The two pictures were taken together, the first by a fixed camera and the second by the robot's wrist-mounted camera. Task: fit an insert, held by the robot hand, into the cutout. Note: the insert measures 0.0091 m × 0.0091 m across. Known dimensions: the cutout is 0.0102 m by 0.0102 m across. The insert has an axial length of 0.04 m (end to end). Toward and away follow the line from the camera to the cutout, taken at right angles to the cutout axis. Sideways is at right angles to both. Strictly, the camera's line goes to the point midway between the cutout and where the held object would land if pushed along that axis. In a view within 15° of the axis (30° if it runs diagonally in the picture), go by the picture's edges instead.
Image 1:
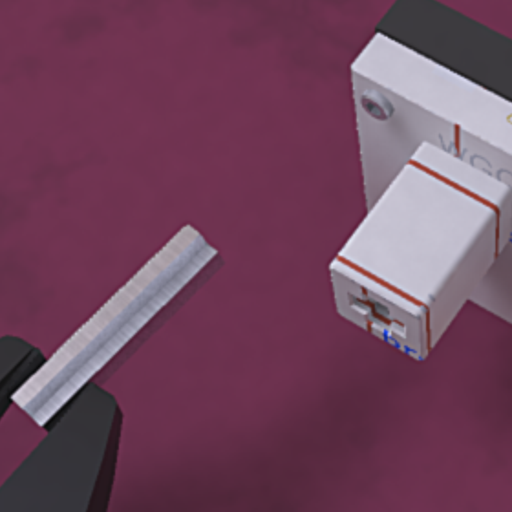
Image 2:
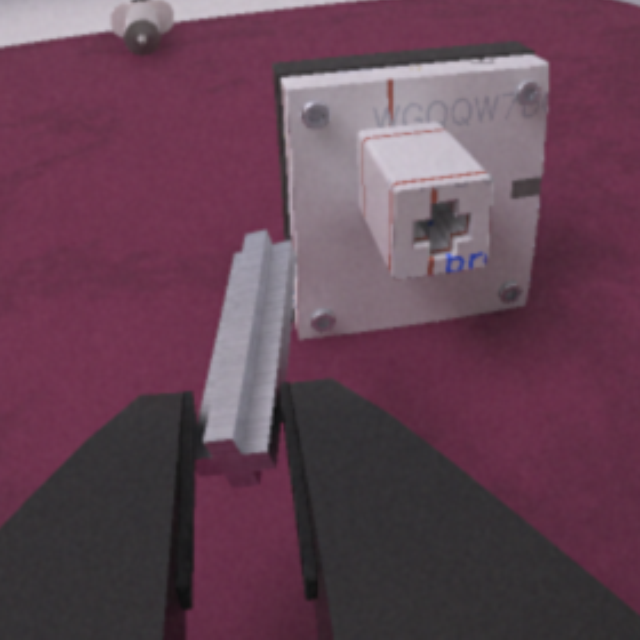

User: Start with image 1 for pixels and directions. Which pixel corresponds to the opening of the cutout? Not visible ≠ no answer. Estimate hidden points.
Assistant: (376, 315)

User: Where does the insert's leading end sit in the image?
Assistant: (205, 244)

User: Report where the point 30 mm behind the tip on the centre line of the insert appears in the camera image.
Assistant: (75, 372)

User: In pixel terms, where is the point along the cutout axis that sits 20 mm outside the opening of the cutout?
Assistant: (307, 409)

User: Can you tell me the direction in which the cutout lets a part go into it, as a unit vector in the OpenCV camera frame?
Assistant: [0.54, -0.77, 0.34]

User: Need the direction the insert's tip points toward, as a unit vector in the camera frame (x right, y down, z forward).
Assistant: [0.67, -0.71, 0.21]

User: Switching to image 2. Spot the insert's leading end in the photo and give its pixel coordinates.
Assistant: (265, 255)

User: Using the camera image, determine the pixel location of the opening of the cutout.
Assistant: (443, 230)

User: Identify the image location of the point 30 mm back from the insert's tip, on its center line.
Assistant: (243, 399)

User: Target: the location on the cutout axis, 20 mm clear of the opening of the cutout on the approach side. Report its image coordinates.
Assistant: (485, 294)

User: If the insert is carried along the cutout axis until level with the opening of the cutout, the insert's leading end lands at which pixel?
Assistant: (263, 239)

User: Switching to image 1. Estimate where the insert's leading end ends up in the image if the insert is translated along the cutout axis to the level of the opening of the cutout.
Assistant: (224, 221)

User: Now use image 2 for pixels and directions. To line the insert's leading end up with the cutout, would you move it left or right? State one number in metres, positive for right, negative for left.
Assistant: 0.0281

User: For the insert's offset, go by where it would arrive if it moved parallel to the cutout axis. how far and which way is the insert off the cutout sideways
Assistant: 28.1 mm left

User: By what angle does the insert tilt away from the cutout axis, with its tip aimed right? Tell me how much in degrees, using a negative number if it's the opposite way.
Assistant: 11

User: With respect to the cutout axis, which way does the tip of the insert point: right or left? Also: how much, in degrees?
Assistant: Right, 11°

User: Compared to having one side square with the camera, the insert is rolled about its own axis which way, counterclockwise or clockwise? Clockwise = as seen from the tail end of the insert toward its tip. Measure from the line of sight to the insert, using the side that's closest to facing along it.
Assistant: Counterclockwise

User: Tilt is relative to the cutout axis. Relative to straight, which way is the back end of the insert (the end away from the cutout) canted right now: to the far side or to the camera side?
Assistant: Far side

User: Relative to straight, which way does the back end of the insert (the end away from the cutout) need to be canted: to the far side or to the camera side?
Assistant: Camera side

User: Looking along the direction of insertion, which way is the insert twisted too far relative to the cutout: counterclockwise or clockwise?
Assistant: counterclockwise

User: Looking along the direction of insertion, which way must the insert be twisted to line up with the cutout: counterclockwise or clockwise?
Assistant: clockwise

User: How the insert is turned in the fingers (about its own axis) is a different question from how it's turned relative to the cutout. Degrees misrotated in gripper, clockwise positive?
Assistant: -16°

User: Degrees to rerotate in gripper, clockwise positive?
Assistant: +16°

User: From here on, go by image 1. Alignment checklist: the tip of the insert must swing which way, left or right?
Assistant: left
